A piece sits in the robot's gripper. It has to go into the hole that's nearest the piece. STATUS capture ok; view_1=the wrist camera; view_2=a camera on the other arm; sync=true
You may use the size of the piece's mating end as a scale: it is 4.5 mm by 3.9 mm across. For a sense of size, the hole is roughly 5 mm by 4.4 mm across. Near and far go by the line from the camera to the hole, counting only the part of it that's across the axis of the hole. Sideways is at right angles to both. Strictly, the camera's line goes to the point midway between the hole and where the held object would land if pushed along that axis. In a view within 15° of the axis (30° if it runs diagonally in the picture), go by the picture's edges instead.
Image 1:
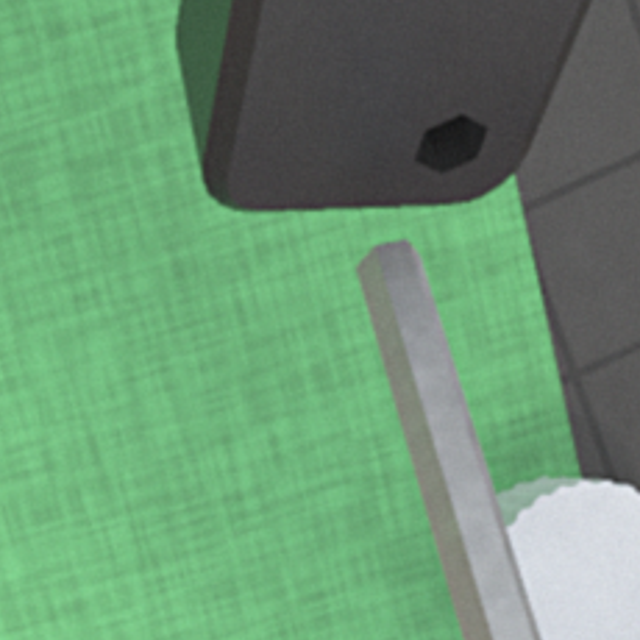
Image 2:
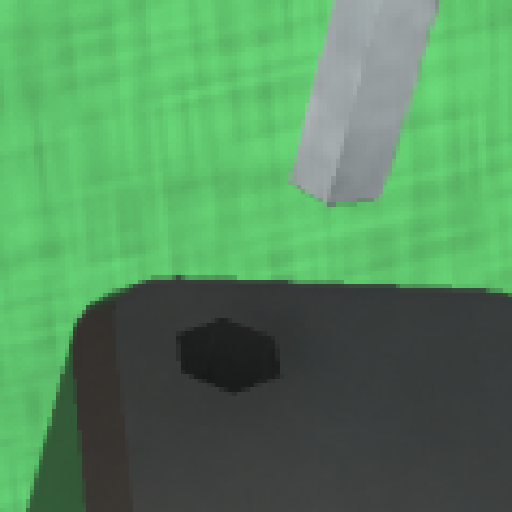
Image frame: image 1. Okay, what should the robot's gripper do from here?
Tilt the piece's tail end 5° closer to the camera, pivoting on its tip. Twist it 22° counterclockwise, as seen from its tail end. Shift the piece 6.0 mm right and 3.1 mm closer to the camera. Then guide it straight in.
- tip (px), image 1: (386, 258)
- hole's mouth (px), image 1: (451, 144)
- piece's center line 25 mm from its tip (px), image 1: (481, 570)
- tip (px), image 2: (338, 182)
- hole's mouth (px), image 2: (228, 355)
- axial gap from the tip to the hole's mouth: 4.7 mm
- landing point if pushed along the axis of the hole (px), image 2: (304, 277)
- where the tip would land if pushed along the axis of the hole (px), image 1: (373, 210)
